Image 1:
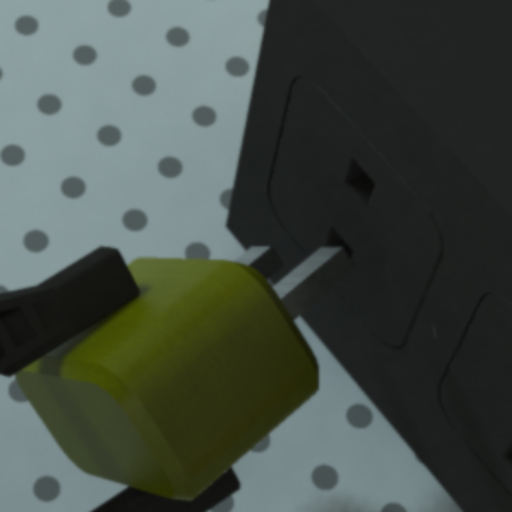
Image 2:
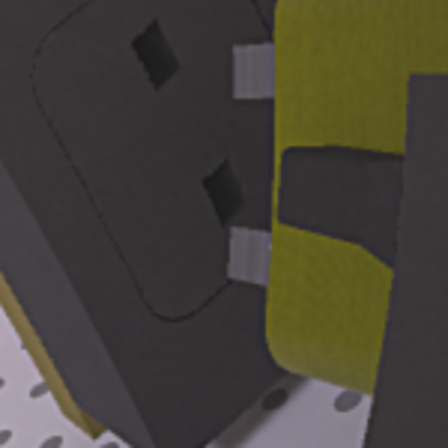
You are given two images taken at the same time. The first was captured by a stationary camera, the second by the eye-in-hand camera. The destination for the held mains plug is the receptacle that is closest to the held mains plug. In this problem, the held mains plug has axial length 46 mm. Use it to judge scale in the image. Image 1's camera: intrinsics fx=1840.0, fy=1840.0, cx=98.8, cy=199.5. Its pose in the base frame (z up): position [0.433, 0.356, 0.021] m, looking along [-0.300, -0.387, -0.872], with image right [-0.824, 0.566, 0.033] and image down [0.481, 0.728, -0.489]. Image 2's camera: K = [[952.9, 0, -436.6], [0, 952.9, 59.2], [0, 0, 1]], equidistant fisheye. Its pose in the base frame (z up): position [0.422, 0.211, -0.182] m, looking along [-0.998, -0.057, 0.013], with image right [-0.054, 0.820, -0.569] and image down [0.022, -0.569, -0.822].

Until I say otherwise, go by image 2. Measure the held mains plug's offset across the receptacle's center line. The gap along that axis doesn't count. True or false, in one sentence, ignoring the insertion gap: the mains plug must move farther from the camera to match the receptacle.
False, it must not move farther from the camera.
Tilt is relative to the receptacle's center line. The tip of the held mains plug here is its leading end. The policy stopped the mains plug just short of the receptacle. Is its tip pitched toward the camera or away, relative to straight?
Its tip is pitched toward the camera.
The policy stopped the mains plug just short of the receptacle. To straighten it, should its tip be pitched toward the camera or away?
Its tip should be pitched away from the camera.
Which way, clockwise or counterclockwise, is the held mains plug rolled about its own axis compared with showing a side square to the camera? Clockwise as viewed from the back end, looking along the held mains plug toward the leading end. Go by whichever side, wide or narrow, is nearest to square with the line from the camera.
counterclockwise
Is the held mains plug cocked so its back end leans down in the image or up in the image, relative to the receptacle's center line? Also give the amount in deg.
4° up
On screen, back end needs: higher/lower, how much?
Lower, 4°
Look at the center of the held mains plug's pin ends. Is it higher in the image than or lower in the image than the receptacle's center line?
lower
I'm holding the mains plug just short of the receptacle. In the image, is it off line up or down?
down
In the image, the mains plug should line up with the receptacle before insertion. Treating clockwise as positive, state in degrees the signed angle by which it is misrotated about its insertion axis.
+35°
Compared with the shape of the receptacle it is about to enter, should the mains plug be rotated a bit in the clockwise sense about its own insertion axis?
No
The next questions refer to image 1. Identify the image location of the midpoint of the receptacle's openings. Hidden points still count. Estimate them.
(348, 218)
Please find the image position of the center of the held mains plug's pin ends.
(303, 255)
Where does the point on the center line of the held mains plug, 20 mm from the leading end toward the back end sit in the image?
(213, 329)
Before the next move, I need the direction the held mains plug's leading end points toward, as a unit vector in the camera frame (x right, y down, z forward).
[0.74, -0.57, 0.35]
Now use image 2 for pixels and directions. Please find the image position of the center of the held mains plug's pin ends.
(242, 162)
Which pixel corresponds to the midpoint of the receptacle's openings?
(194, 125)
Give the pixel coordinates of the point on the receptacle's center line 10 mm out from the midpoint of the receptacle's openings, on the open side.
(238, 131)
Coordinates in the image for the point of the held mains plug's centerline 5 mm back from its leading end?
(268, 163)
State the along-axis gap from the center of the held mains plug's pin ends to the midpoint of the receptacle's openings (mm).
8.1
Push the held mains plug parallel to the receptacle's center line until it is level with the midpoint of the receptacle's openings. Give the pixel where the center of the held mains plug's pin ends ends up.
(206, 155)
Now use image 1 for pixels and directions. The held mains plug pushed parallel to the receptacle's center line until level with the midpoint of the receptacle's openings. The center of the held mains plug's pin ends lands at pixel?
(343, 230)
